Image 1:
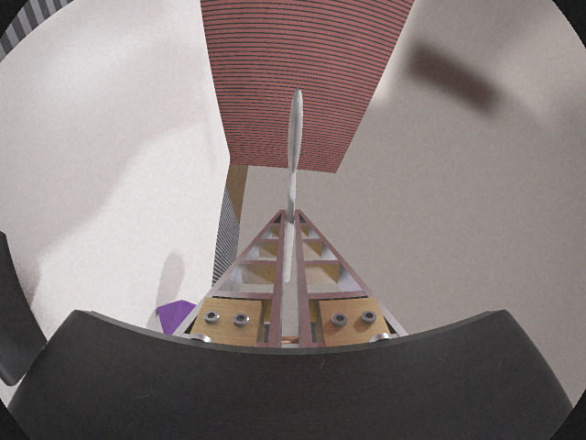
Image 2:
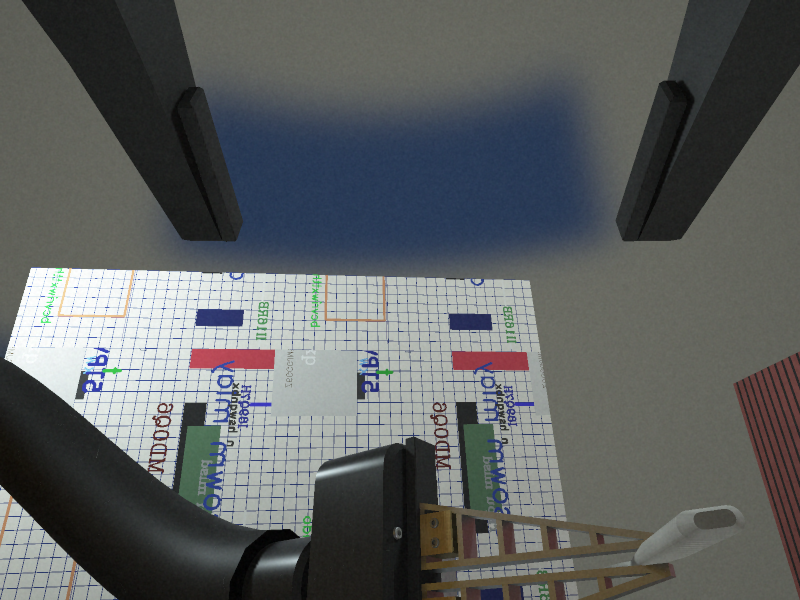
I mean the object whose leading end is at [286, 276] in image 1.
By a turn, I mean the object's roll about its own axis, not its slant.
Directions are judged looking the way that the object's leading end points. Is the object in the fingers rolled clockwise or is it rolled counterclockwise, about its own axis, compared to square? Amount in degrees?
clockwise, 5°

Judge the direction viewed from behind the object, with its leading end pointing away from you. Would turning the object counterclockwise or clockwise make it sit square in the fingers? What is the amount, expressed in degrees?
counterclockwise, 5°

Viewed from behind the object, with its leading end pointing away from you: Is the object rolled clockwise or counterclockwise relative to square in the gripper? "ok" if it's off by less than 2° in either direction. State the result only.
clockwise

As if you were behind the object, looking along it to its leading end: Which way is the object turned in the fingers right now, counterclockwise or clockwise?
clockwise
